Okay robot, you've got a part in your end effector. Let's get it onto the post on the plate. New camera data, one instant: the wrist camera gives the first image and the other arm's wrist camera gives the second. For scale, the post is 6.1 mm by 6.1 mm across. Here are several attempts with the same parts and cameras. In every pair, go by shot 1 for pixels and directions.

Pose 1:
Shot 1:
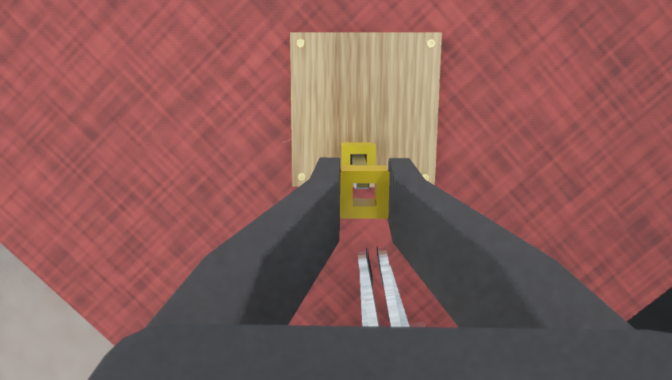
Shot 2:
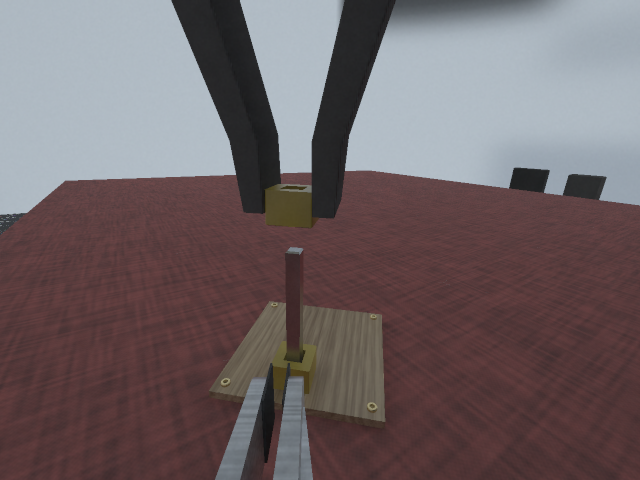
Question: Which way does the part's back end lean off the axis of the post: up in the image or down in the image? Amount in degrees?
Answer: 0 degrees
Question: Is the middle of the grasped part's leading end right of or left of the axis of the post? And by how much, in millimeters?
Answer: 0 mm
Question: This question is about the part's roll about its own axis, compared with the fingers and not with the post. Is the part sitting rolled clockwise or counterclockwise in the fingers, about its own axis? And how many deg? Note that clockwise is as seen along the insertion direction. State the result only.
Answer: 0 degrees
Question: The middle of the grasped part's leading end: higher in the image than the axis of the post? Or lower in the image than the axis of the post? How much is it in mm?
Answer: 0 mm
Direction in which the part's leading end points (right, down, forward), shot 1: [0.02, -0.20, 0.98]

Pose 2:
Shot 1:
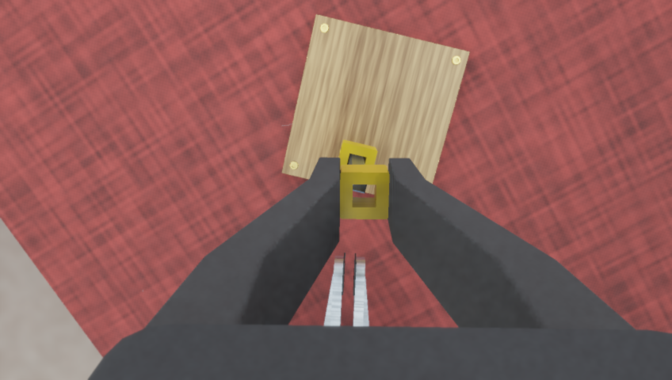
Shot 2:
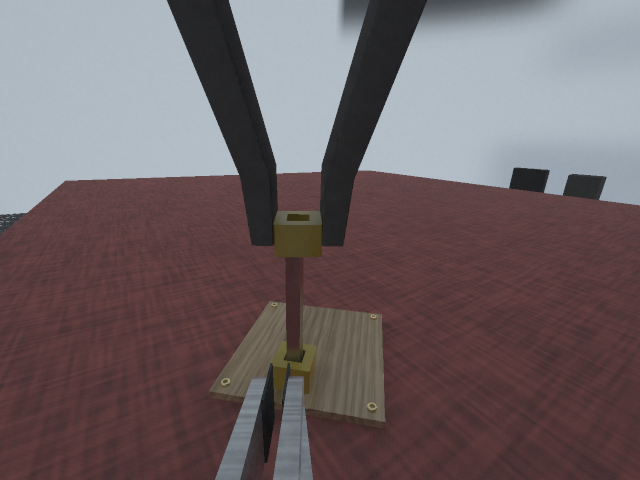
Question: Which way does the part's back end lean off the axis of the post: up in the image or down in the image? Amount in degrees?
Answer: Down, 3 degrees
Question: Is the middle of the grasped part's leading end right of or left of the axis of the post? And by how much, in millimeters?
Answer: Right, 2 mm
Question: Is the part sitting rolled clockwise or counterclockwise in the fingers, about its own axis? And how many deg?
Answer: 0 degrees
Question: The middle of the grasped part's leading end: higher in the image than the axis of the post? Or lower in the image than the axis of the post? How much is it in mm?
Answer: Lower, 1 mm
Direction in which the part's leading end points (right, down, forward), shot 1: [0.03, -0.26, 0.96]

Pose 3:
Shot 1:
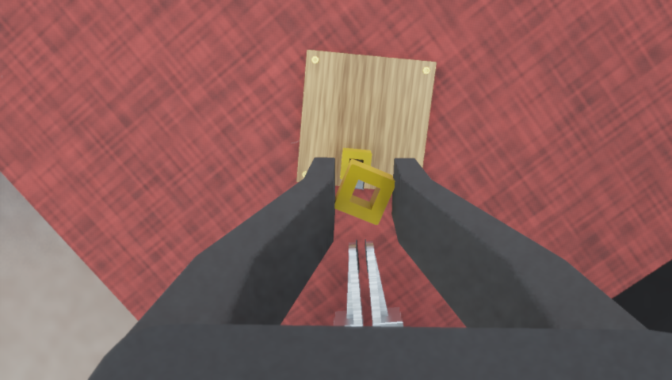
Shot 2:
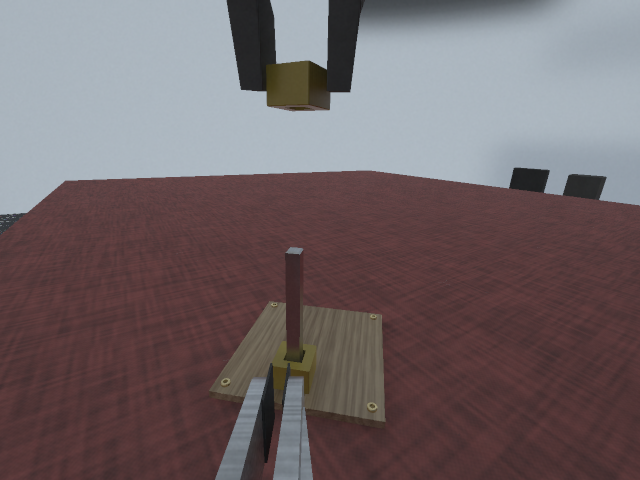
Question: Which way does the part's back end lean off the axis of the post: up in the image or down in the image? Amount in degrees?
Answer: 0 degrees
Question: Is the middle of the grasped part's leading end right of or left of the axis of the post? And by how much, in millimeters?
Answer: 0 mm
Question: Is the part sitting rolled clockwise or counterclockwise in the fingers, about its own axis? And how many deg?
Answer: Clockwise, 22 degrees
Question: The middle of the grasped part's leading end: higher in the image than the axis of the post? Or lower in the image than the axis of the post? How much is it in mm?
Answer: Higher, 9 mm
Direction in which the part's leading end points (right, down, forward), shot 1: [0.02, -0.20, 0.98]
